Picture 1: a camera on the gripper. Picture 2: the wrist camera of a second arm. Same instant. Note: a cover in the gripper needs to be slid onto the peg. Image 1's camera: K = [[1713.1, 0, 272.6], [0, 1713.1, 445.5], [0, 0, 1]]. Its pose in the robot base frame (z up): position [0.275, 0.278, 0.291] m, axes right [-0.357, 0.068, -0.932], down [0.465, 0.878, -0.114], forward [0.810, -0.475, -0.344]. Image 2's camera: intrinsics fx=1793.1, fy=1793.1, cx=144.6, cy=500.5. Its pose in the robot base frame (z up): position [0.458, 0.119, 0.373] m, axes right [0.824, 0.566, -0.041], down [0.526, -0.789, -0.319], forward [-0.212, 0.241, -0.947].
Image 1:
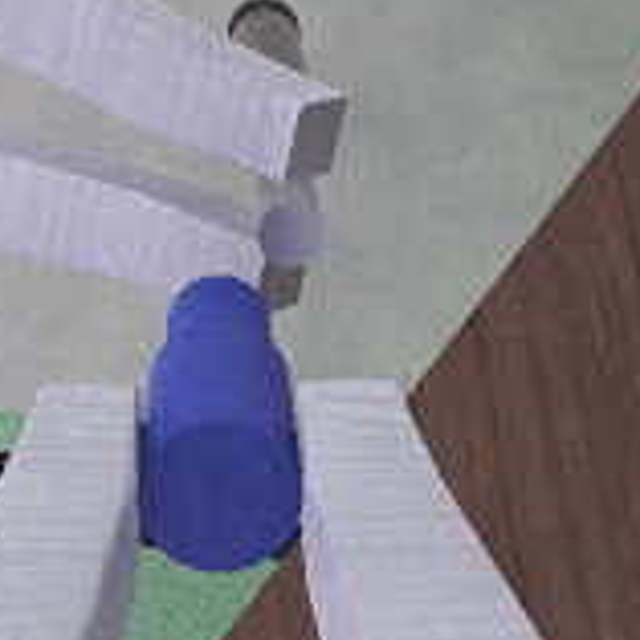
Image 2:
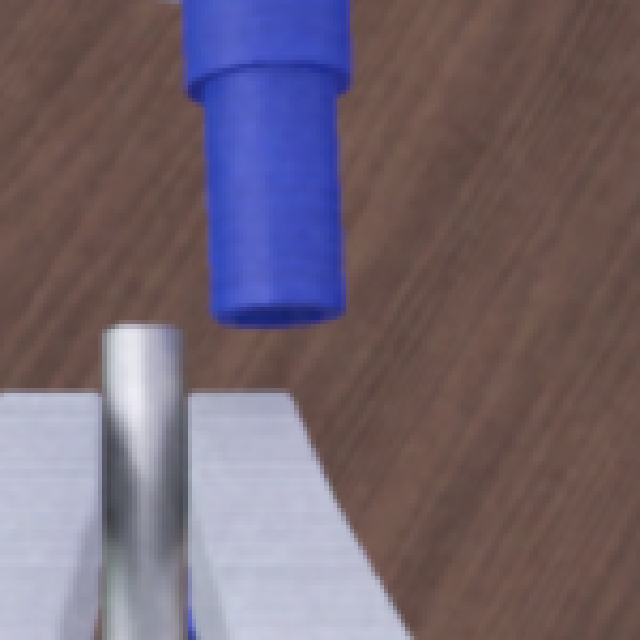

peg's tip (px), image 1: [290, 235]
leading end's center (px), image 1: [218, 322]
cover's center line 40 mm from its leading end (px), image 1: [220, 468]
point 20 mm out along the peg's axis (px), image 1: [299, 299]
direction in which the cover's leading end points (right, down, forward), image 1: [-0.03, -0.39, 0.92]
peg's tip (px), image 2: [145, 333]
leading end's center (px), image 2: [279, 317]
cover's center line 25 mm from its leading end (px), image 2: [266, 33]
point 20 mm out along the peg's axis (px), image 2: [145, 114]
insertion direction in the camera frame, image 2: [0.00, 1.00, -0.09]
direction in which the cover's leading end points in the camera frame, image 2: [0.04, 1.00, -0.08]
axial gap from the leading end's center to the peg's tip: 0.04 cm
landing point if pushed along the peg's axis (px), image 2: [279, 321]
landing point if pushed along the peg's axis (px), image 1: [218, 321]
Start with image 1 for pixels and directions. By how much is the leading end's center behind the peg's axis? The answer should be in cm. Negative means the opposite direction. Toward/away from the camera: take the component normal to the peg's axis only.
0.95
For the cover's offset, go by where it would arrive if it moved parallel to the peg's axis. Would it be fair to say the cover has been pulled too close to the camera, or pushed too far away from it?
pushed
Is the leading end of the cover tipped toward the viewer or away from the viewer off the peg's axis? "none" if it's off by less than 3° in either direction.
none
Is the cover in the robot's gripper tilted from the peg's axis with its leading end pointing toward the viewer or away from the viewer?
away
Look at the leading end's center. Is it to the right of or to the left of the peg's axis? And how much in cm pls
left, 0.86 cm
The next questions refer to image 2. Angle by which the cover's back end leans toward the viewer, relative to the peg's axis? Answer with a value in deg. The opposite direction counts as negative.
1
